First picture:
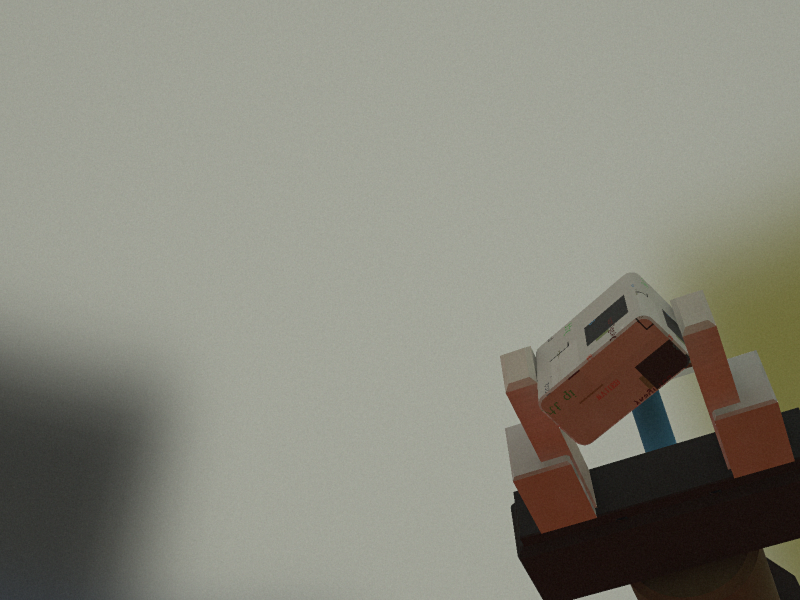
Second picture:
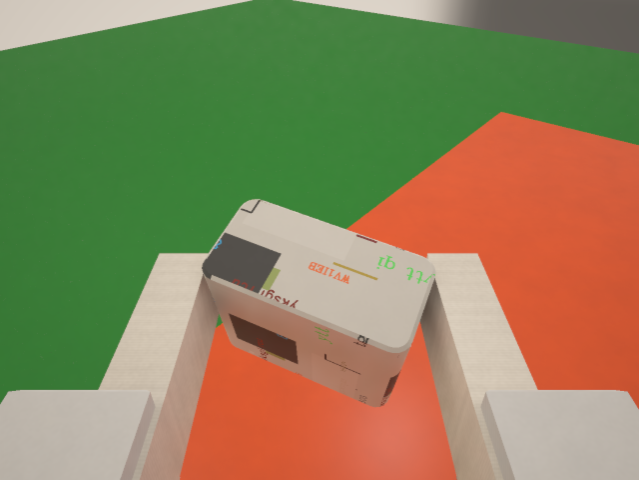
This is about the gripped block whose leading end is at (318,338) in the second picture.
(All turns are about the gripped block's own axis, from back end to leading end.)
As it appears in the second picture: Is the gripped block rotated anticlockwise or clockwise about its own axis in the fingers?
Clockwise

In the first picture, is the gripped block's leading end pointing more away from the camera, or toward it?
Toward

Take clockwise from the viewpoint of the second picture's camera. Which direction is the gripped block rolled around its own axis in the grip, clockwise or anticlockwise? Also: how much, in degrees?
Clockwise, 24 degrees

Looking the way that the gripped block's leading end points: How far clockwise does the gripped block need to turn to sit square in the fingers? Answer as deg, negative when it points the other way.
-24
